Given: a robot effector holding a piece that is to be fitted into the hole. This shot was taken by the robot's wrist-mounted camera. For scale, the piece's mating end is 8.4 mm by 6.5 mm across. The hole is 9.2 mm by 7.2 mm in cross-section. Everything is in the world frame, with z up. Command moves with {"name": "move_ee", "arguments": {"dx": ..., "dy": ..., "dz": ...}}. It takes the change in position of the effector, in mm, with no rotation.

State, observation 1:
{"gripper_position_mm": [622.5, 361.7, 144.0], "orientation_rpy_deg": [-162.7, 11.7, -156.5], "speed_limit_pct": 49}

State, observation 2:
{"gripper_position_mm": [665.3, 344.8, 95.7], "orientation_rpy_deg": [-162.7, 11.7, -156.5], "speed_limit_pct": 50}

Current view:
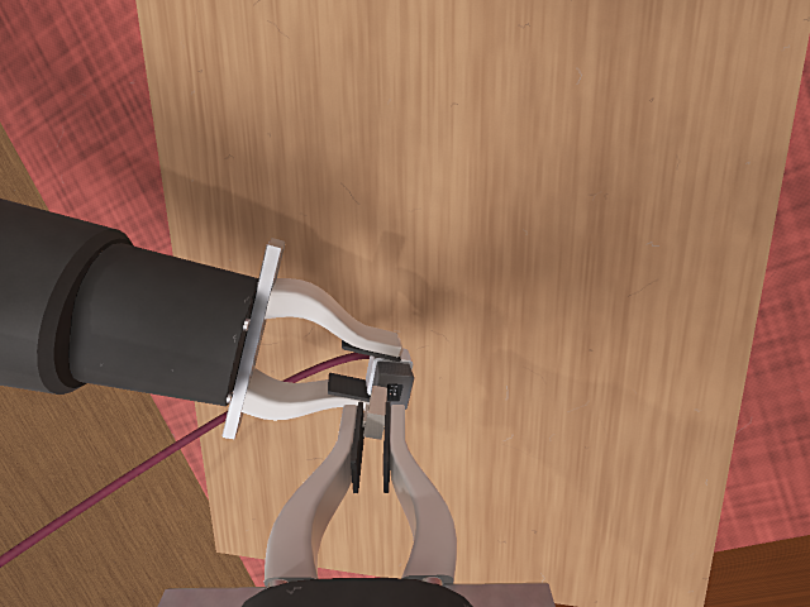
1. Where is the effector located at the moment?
[665.3, 344.8, 95.7]
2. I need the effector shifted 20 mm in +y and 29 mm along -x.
{"name": "move_ee", "arguments": {"dx": -29.0, "dy": 20.0, "dz": 0.0}}
